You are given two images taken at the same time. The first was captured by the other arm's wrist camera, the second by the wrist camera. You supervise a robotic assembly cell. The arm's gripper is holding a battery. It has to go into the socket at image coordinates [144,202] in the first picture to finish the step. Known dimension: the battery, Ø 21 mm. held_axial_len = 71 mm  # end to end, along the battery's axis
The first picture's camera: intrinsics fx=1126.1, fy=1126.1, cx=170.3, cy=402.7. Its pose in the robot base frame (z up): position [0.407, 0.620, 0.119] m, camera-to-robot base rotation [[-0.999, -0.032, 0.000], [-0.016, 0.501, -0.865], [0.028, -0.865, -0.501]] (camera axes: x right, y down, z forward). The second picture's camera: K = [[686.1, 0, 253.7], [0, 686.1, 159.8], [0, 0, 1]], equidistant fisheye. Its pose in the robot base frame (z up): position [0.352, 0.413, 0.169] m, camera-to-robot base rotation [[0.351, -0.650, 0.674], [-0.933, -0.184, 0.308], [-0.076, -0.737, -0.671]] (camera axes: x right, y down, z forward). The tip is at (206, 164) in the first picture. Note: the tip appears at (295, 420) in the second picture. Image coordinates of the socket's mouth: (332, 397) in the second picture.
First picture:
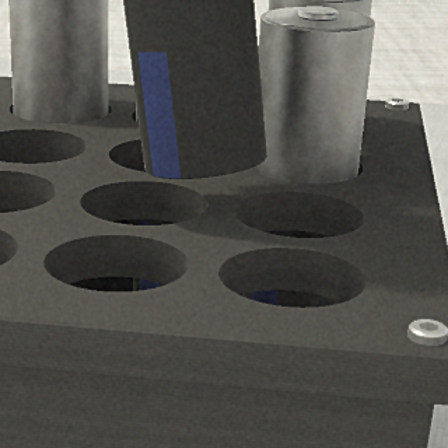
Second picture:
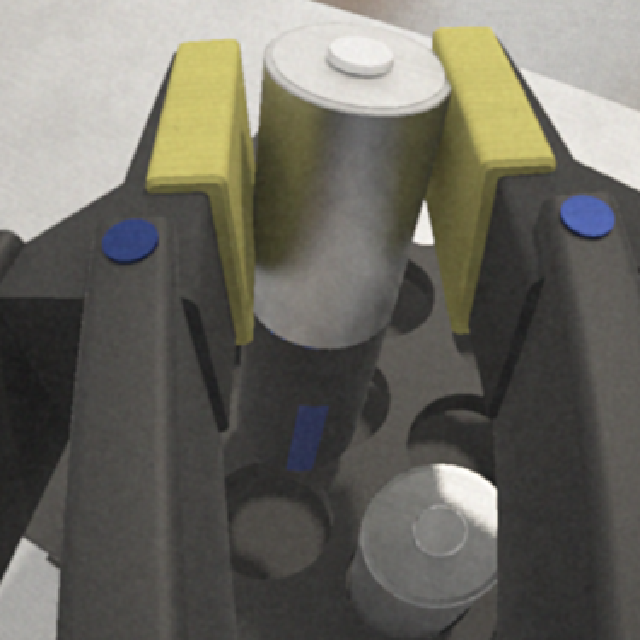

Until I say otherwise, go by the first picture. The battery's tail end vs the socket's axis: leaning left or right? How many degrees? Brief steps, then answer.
Tip at (206, 164)
20 mm back along its center line: (193, 43)
If it were straight, that would be at (211, 44)
The difference has a component of 18.0 px left
At about 6.15 px/mm, that's 18.0 / 6.15 = 2.9 mm
Its tail end leans asin(2.9 / 20) = 8° that way, so its tip points right
Final answer: 8° left
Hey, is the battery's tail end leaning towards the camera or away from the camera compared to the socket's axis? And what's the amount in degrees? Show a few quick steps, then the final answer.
If it were straight, the battery would be seen about 72° from end-on
It's seen about 77° from end-on
Its tail end leans 77 - 72 = 5° away from the camera, so its tip points towards the camera
Final answer: 5° away
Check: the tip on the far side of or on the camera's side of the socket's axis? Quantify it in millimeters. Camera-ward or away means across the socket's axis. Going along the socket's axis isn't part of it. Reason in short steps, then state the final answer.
The first picture: tip at (206, 164), socket at (144, 202)
The second picture: tip at (295, 420), socket at (332, 397)
Let g be the gap along the axis, d the offset away from the first picture's camera, and s the offset to the right in the first picture
s ≈ 10.6 mm
In the first picture it looks 6.6 mm out along the axis: 0.94 g + 0.34 d - 0.01 s = 6.6
In the second picture it looks -6.2 mm across the axis (right is positive): 0.97 d - 0.26 s = -6.2
Solving: g = 8.4 mm, d = -3.6 mm
Final answer: 3.6 mm to the camera's side
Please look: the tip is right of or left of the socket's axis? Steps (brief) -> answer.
Tip at (206, 164), socket at (144, 202)
Gap along the axis ≈ 8.4 mm
Pushed straight in, it lands at (203, 211)
Its miss has a component of 60.1 px right
Scale that way ≈ 5.68 px/mm
Offset = 60.1 / 5.68 = 10.6 mm
Final answer: Right
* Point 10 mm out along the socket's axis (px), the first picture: (144, 147)
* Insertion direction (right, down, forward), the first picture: [-0.03, 0.86, 0.50]
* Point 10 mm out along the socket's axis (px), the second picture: (333, 372)
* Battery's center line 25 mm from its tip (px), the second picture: (313, 331)
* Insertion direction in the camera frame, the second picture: [0.08, 0.74, 0.67]
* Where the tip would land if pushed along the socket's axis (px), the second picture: (297, 439)
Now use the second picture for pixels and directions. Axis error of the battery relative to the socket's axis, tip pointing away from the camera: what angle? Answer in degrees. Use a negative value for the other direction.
-6
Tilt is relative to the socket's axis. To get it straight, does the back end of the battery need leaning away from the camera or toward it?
Toward the camera
